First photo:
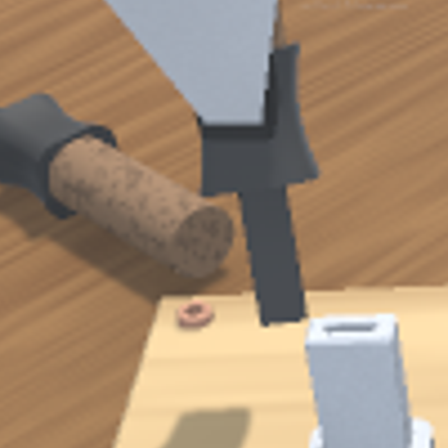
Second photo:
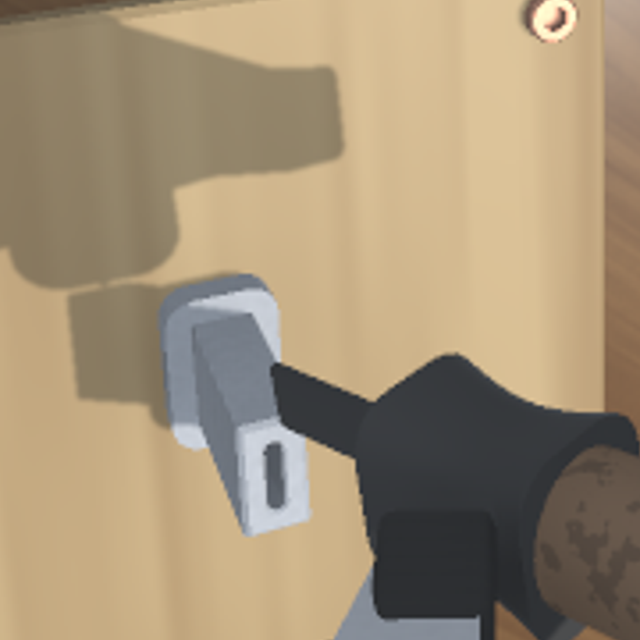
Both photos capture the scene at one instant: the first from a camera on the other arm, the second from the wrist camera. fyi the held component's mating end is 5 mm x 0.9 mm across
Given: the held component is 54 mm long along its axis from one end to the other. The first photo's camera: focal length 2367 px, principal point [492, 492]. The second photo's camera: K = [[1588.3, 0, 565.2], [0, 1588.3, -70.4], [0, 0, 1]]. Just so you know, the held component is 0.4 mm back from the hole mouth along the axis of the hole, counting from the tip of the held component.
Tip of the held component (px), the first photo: [284, 323]
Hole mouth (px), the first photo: [349, 327]
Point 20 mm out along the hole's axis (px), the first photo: [321, 157]
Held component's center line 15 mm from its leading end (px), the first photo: [259, 177]
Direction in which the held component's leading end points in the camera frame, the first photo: [0.15, 0.96, 0.22]
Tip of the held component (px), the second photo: [279, 394]
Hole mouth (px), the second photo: [275, 477]
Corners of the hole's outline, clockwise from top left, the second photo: [264, 447], [281, 442], [286, 508], [268, 512]
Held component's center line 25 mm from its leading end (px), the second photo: [553, 514]
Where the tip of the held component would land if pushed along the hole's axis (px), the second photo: [277, 390]
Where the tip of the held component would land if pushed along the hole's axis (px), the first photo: [285, 326]

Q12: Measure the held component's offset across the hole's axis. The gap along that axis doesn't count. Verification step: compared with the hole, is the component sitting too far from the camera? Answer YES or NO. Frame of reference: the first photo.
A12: YES

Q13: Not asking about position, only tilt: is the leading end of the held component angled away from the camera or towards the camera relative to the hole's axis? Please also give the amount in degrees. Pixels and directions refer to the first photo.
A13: Towards, 26 degrees

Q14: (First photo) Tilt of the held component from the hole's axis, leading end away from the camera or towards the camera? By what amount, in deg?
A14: Towards, 26 degrees

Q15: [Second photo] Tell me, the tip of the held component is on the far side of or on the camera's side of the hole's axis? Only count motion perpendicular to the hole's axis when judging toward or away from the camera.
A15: Camera's side

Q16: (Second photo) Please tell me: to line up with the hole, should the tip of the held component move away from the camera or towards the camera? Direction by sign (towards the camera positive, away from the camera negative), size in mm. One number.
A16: -6
